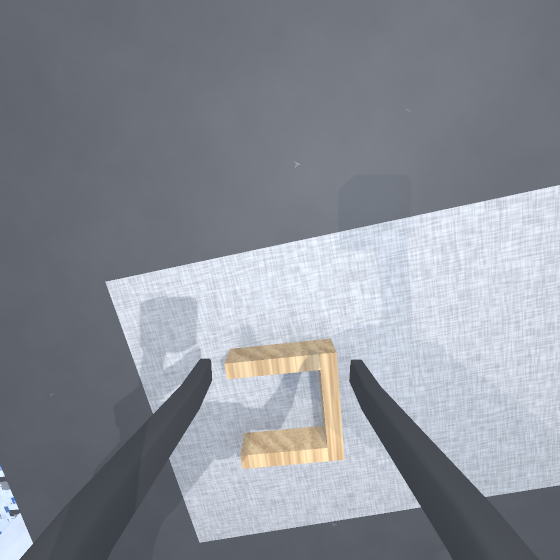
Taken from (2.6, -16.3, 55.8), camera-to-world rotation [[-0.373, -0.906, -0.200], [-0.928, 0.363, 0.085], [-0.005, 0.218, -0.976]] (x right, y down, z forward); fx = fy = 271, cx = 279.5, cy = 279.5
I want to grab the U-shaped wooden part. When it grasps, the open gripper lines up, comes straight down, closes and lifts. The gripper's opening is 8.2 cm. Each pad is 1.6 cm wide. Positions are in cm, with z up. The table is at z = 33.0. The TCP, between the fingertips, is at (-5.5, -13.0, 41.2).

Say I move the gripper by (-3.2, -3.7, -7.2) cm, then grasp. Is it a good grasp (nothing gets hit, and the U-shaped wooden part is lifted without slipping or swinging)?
No.

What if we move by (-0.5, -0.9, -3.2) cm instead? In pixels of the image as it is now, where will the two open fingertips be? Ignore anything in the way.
(237, 347) and (353, 348)

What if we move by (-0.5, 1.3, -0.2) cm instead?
(196, 382) and (331, 382)

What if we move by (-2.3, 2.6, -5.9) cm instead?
(212, 365) and (311, 366)
